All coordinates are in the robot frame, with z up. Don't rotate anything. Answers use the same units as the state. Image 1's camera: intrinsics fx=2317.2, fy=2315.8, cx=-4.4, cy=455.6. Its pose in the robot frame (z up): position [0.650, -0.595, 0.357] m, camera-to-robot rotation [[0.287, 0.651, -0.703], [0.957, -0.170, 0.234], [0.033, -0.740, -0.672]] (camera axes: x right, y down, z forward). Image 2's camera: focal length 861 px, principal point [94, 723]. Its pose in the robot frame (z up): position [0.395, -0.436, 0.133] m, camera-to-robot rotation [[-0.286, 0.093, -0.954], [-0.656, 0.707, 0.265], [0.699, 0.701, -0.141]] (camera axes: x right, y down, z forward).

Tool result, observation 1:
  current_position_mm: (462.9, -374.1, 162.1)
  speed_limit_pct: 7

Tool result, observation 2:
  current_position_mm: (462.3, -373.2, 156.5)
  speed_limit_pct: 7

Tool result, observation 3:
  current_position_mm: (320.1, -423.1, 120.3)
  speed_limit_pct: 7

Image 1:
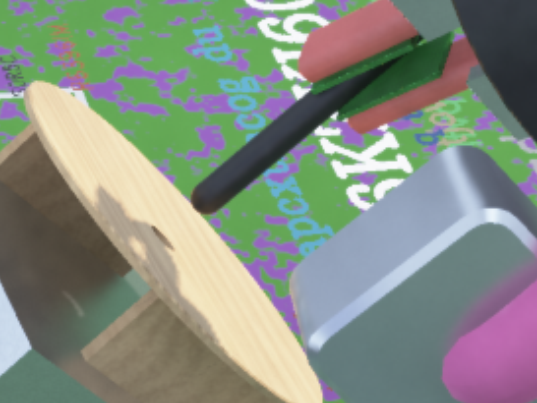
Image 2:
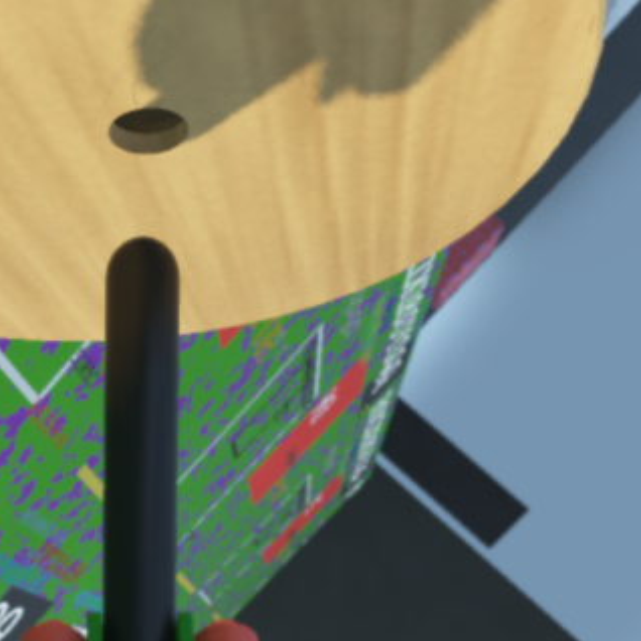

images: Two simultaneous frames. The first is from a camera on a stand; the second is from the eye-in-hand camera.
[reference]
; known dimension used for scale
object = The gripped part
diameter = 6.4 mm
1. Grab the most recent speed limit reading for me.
7%
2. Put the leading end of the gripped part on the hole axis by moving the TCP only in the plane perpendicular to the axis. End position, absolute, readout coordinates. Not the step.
(321.1, -423.5, 120.8)
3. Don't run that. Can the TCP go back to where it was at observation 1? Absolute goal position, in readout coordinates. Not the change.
(462.9, -374.1, 162.1)
